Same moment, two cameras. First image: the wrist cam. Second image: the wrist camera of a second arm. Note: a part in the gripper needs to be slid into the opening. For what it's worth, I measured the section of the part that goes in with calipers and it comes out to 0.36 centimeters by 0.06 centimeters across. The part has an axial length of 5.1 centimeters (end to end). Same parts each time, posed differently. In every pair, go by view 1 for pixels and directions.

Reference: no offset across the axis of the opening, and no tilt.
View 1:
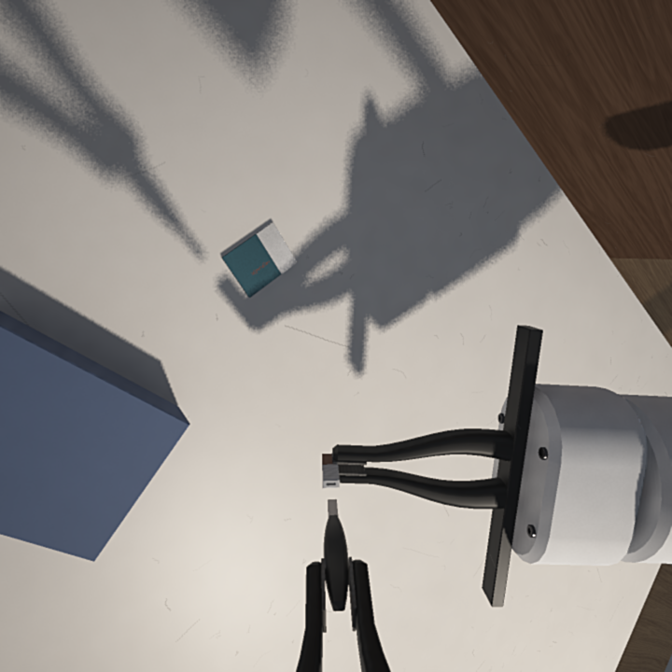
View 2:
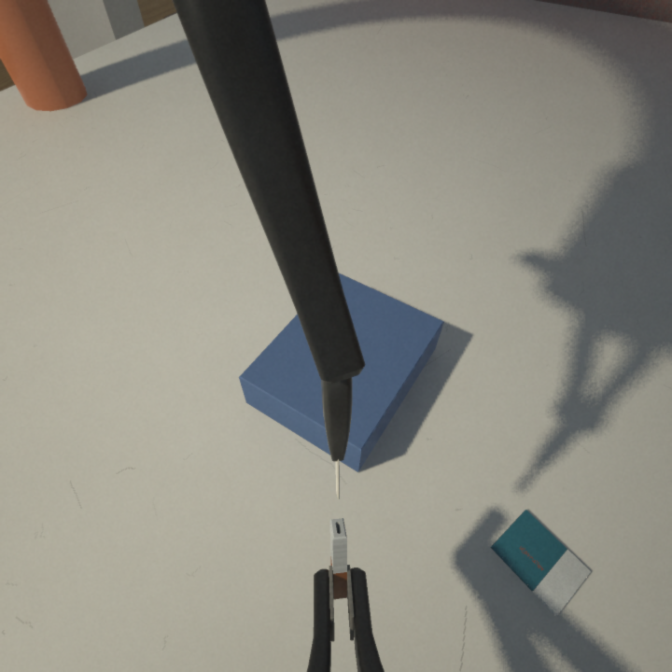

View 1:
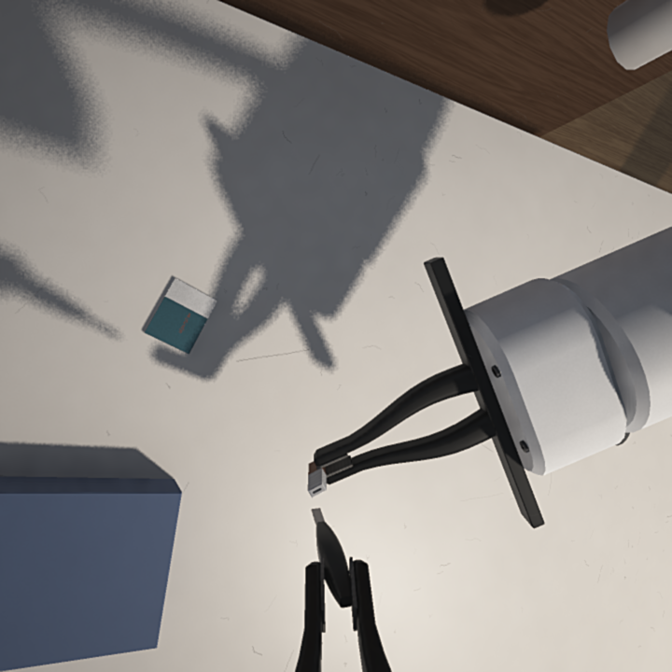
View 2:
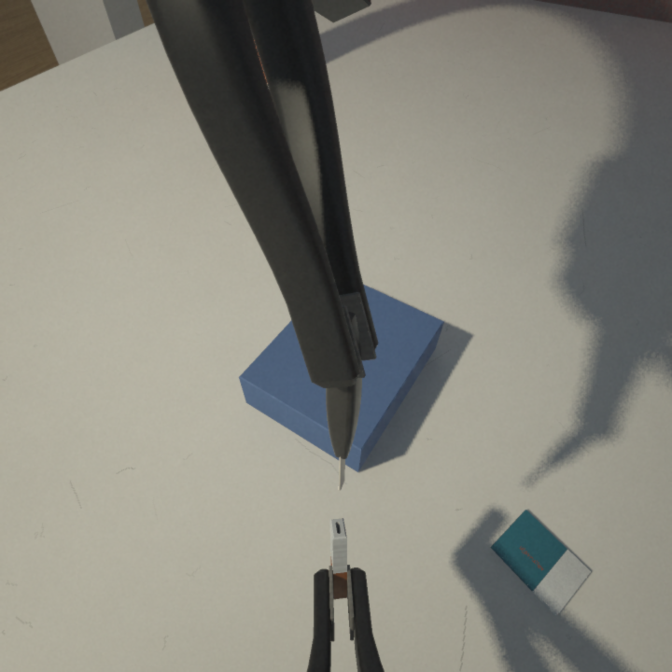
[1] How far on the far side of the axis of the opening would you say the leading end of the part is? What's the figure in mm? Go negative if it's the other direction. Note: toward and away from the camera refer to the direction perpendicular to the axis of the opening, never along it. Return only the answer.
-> -0.9
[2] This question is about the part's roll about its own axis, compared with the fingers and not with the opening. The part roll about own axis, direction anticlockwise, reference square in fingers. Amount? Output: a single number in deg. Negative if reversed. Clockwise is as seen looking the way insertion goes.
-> 0
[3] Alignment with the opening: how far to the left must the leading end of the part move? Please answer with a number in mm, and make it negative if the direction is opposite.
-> -0.5
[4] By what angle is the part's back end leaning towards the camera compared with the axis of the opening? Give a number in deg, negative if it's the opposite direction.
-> +5
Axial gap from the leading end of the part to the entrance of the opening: 14.5 mm

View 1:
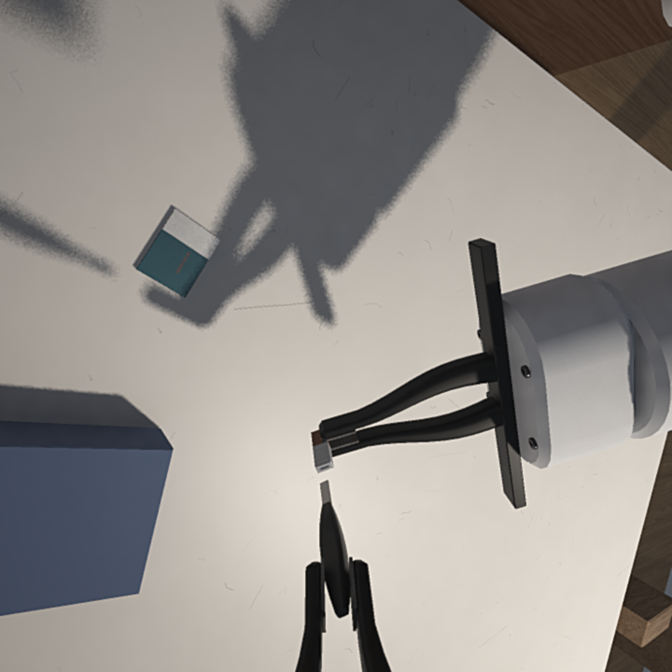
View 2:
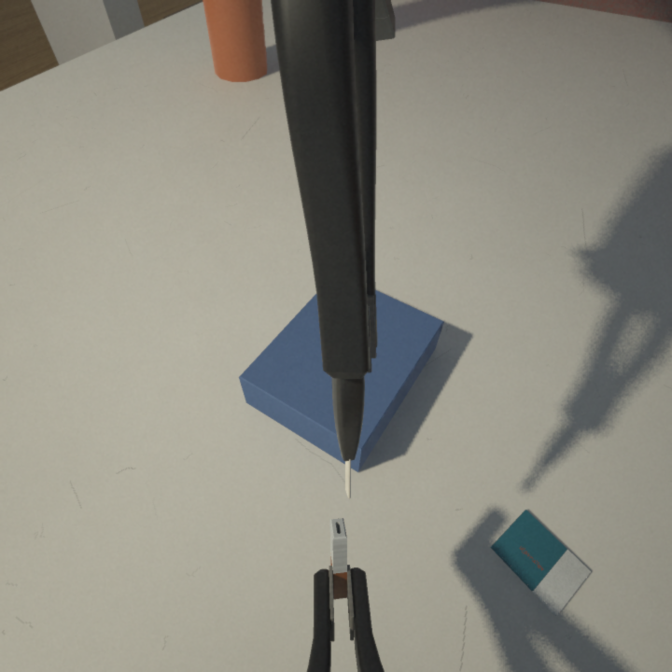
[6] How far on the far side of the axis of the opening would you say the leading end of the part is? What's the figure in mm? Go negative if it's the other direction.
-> -2.6
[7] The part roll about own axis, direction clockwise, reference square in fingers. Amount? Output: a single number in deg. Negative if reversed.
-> -25
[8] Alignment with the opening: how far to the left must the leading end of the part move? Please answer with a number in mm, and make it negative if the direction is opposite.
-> -0.9
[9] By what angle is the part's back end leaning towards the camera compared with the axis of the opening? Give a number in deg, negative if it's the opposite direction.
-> 0
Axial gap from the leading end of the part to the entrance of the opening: 11.2 mm

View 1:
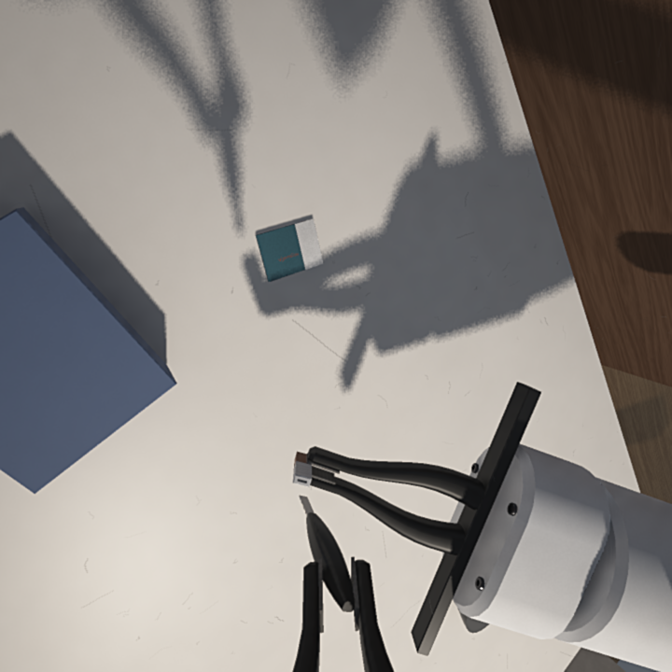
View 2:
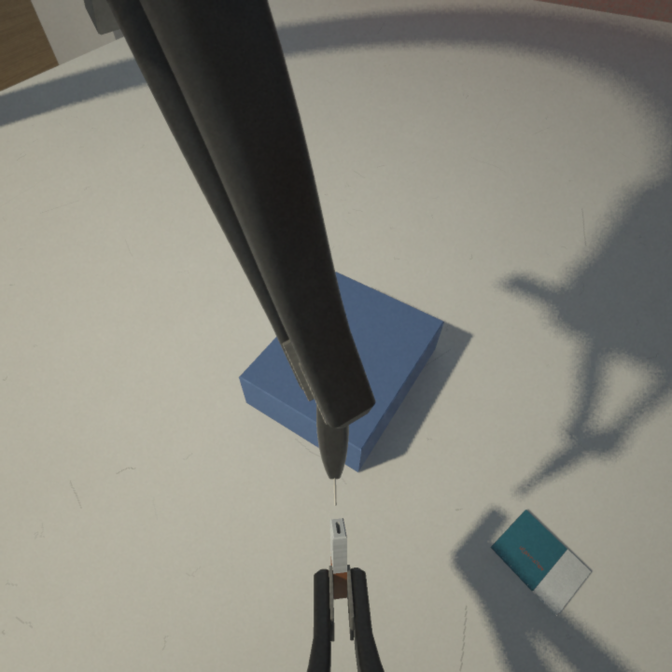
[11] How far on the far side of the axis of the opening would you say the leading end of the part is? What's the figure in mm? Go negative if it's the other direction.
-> +0.9
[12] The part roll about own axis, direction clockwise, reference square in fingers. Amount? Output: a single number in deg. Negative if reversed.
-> +25
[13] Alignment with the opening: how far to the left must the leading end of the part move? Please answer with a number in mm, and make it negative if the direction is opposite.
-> +0.6
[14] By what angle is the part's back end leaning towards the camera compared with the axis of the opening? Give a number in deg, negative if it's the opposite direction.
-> -6
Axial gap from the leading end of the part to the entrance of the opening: 10.7 mm

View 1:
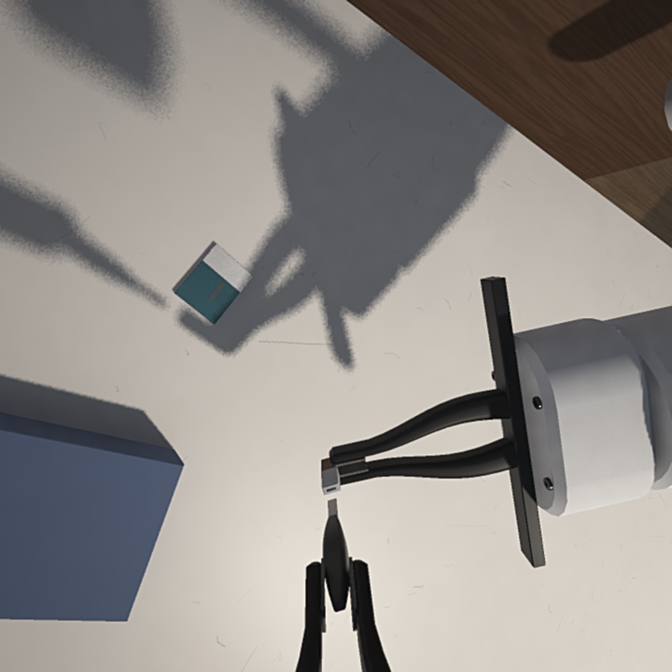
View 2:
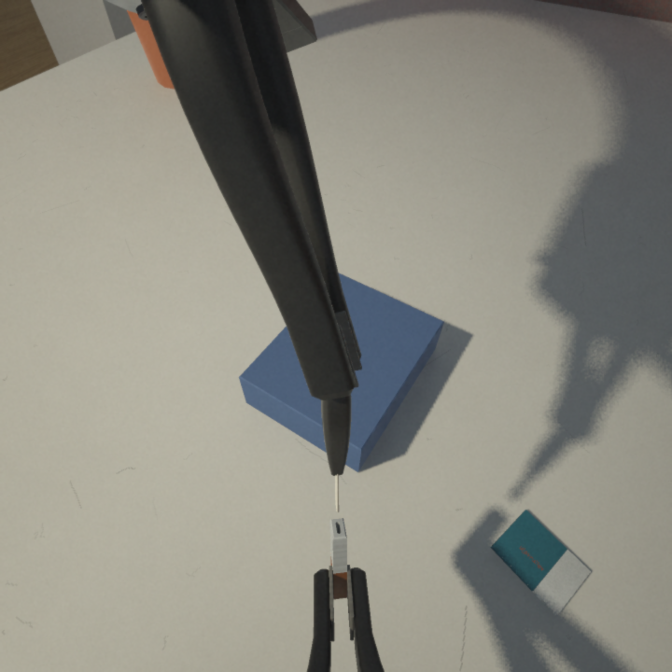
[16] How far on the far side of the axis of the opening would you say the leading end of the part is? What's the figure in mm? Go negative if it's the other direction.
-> +0.2
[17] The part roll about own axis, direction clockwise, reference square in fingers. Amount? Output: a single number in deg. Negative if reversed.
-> -16
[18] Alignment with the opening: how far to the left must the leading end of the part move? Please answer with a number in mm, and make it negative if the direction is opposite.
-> 0.0
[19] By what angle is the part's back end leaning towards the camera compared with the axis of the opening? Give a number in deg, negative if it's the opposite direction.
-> 0
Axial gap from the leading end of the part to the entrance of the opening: 7.2 mm
